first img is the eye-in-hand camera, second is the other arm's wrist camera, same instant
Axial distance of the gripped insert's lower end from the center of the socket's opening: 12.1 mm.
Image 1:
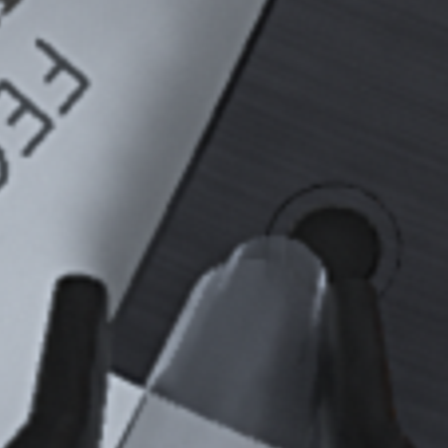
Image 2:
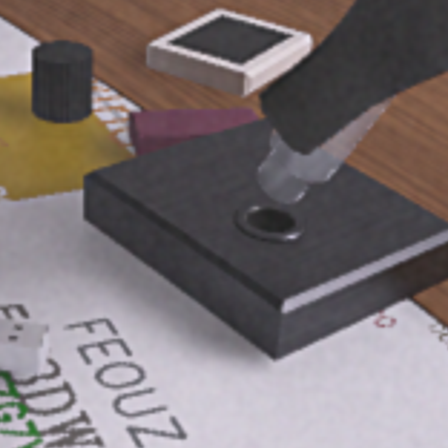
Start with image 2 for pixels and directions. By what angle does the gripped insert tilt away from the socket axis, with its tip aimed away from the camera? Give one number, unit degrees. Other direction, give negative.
16
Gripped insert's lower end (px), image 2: (278, 184)
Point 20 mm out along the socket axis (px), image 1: (333, 250)
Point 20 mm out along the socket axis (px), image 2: (280, 136)
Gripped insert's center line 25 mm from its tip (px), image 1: (230, 406)
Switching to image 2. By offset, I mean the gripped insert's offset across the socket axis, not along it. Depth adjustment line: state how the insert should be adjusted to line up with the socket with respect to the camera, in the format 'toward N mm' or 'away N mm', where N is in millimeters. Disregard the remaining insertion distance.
away 6.5 mm
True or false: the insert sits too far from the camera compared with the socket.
False
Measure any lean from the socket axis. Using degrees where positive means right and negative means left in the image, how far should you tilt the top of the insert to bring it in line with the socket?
-23°
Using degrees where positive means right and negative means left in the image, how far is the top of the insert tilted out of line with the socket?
23°
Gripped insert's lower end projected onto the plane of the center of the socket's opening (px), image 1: (281, 272)
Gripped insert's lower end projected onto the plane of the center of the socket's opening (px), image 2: (272, 234)
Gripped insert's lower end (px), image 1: (276, 275)
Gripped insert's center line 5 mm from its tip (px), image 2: (289, 169)
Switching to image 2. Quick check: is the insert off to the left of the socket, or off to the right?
It's off to the right.
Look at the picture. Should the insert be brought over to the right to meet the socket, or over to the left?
left
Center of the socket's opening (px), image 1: (332, 249)
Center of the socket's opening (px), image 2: (270, 219)
